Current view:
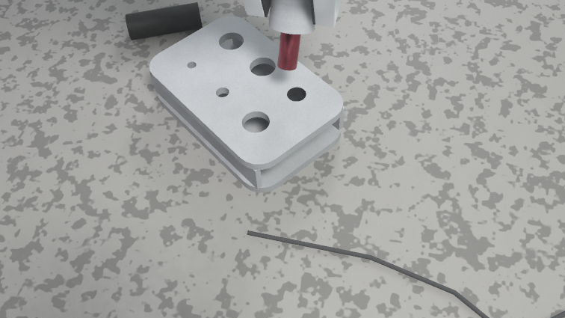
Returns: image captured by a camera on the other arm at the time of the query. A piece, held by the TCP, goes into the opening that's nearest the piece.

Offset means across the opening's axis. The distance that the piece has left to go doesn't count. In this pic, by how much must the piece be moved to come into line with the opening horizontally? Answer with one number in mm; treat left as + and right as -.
-4.4 mm

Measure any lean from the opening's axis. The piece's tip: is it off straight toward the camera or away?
Toward, by 23°.

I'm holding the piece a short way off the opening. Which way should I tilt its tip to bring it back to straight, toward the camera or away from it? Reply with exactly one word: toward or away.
away

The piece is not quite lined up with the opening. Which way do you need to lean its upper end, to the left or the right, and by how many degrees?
To the left, 8°

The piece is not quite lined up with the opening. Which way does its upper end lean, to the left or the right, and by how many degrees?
To the right, 8°

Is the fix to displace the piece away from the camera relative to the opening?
No

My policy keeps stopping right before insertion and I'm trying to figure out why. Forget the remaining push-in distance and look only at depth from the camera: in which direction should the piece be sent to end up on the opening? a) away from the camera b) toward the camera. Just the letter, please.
b

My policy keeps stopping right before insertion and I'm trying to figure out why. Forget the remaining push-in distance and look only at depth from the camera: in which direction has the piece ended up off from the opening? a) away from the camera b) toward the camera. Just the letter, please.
a
